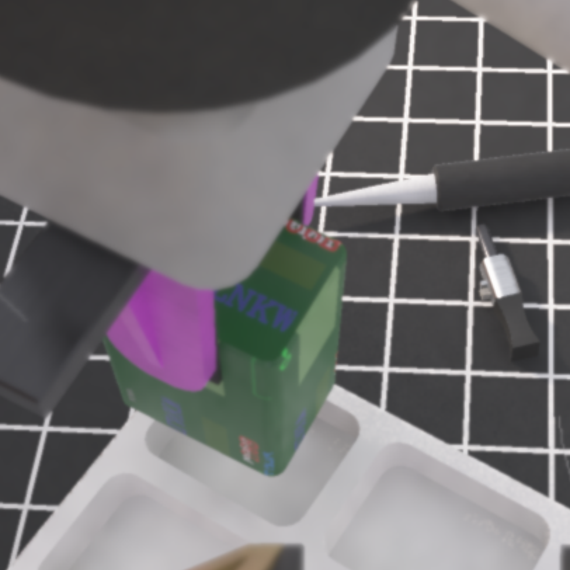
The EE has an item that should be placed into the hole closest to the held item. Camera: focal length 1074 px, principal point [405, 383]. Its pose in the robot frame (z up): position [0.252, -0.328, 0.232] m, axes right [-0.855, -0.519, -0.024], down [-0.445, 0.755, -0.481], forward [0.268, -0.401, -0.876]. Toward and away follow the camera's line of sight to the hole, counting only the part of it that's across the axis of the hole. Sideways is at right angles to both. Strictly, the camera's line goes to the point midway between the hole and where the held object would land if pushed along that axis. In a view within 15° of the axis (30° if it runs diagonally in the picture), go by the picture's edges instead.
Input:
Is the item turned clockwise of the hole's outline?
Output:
No.
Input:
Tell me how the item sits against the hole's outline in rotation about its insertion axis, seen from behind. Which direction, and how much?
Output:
Counterclockwise, 5 degrees
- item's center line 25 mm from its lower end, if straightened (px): [212, 338]
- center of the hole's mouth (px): [252, 433]
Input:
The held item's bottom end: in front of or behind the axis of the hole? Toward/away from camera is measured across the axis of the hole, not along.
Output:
behind
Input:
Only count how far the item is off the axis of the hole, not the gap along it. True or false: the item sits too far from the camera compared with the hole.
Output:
True
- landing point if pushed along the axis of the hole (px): [241, 422]
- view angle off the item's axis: 24 degrees
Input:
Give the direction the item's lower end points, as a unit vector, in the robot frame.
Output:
[0.14, 0.00, -0.99]
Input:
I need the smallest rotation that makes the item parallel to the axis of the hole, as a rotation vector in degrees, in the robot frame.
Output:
[0, 8, 0]
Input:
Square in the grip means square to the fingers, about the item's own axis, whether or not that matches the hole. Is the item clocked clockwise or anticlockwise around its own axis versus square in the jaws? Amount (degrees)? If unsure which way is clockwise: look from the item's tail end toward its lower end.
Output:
0 degrees
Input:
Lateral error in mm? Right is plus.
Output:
-1.7 mm
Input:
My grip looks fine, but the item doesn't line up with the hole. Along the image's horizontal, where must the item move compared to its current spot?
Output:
To the right of it.
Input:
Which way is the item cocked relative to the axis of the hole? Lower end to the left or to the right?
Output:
left
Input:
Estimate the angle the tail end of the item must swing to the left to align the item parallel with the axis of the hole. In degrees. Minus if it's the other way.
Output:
5
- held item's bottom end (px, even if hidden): [230, 389]
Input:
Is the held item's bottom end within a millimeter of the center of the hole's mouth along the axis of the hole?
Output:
no
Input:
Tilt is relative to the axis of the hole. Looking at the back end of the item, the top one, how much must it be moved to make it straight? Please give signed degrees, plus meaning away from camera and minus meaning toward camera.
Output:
+6°
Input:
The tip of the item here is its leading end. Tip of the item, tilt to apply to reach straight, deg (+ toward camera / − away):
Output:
6°
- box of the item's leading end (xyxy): [121, 305, 335, 478]
